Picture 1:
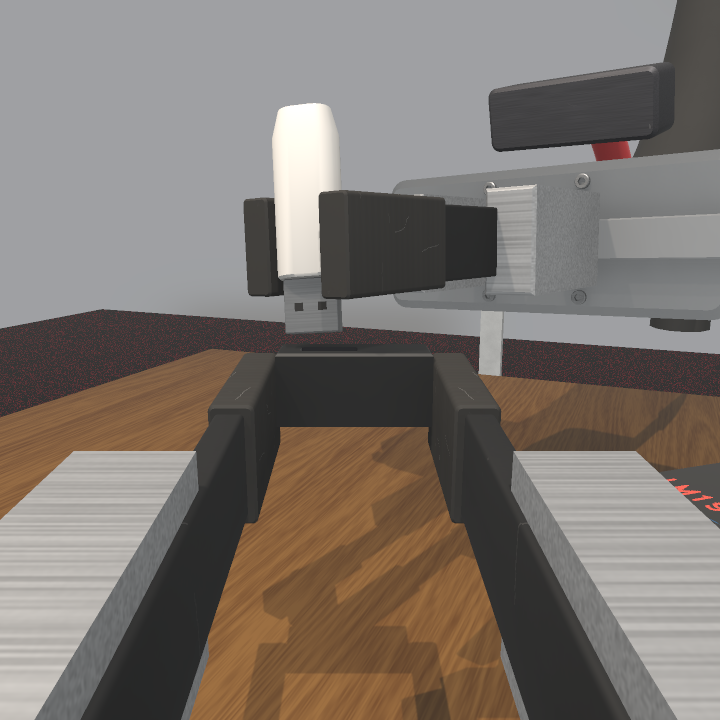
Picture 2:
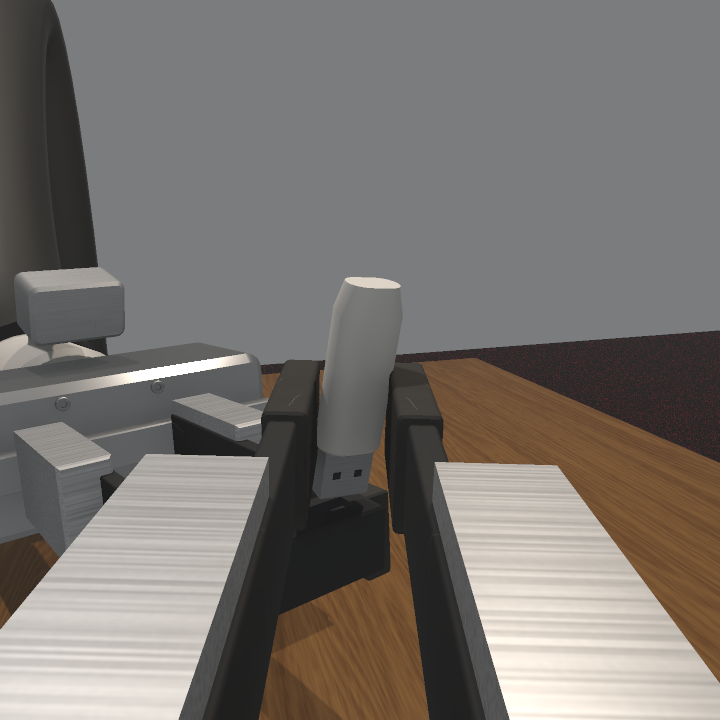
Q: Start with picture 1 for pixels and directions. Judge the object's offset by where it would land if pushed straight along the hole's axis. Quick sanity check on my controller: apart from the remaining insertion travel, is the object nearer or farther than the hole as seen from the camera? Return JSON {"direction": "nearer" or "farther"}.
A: {"direction": "farther"}
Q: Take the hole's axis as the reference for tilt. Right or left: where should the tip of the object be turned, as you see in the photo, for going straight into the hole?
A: left
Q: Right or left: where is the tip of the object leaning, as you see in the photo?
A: right
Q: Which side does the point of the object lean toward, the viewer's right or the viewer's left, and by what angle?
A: The viewer's right, 2°
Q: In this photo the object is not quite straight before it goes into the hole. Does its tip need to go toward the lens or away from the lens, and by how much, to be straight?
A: Away from the lens, 10°
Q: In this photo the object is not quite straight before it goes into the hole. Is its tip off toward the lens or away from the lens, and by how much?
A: Toward the lens, 10°
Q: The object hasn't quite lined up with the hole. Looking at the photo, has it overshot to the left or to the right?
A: It has overshot to the left.
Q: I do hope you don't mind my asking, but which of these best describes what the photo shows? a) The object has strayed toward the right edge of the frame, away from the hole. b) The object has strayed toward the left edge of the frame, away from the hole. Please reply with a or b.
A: b
